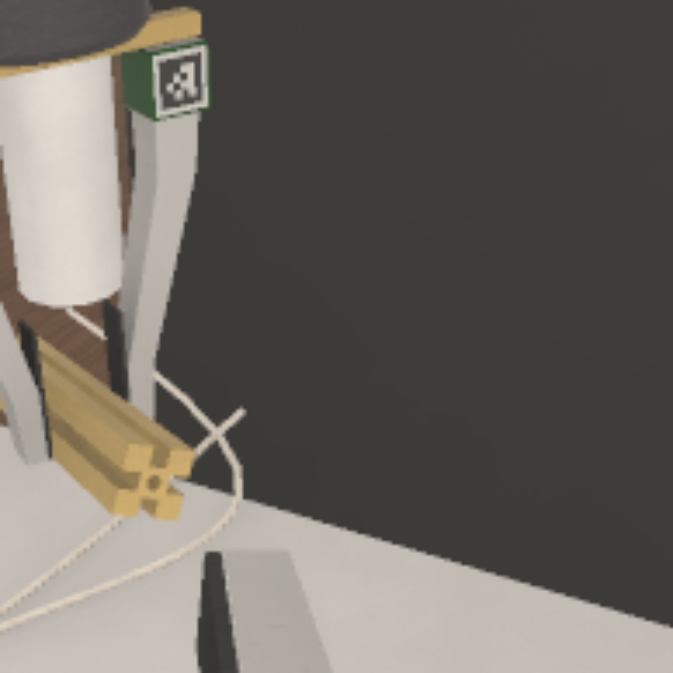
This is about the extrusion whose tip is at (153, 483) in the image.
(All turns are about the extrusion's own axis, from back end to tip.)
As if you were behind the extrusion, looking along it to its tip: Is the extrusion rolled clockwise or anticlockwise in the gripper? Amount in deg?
22° anticlockwise
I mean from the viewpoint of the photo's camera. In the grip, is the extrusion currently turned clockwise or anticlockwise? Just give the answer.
clockwise
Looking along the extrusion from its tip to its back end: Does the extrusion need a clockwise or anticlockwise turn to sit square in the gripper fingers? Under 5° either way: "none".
anticlockwise
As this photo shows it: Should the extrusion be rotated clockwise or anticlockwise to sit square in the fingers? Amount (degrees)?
22° anticlockwise
